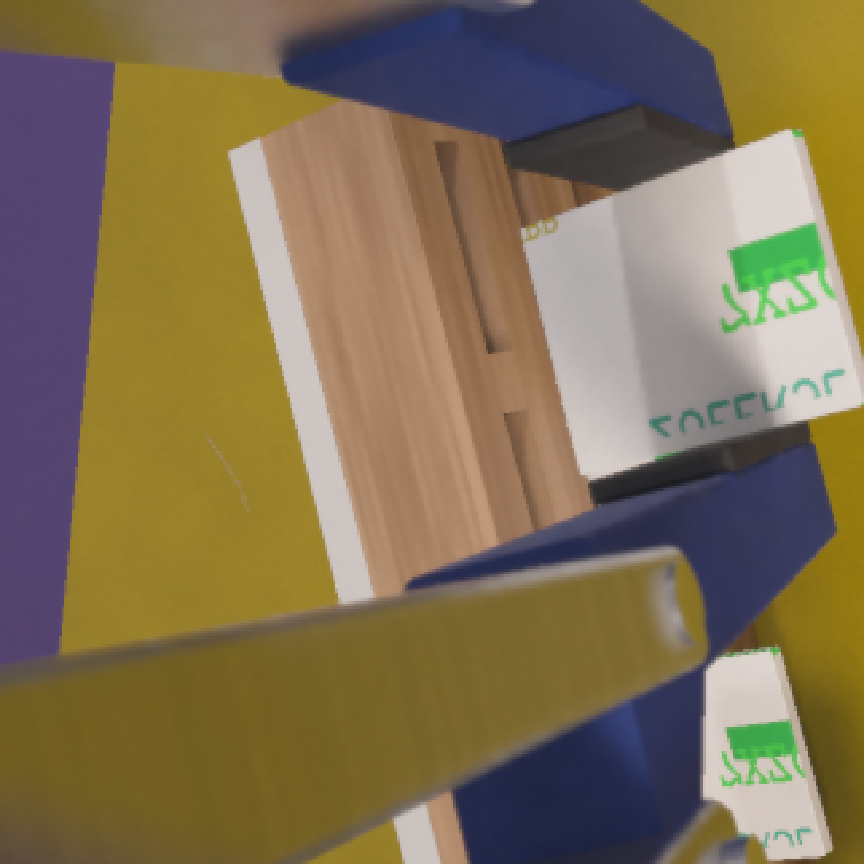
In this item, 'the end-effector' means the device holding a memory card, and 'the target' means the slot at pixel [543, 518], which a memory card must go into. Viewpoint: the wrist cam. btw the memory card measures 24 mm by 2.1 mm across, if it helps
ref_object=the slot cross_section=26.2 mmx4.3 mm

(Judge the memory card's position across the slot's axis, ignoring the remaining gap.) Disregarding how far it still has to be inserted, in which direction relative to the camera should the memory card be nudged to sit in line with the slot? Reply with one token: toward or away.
away
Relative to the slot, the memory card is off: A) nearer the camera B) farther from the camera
A
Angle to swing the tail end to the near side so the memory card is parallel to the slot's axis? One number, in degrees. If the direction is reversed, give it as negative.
0
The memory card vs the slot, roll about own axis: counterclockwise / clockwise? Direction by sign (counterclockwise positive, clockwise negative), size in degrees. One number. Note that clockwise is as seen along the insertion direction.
-1
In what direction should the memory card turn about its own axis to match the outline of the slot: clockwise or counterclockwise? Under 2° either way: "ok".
ok
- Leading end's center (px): (555, 350)
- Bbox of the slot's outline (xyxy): [503, 408, 583, 632]
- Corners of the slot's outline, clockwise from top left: (503, 414), (527, 408), (583, 622), (559, 632)
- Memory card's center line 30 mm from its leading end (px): (813, 271)
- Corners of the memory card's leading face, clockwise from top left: (518, 230), (532, 228), (593, 471), (579, 475)
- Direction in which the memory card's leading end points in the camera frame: [-0.80, 0.26, 0.54]
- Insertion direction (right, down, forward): [-0.80, 0.26, 0.54]
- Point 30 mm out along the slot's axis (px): (745, 471)
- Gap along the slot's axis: 3.0 cm
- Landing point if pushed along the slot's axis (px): (345, 416)
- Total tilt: 0°
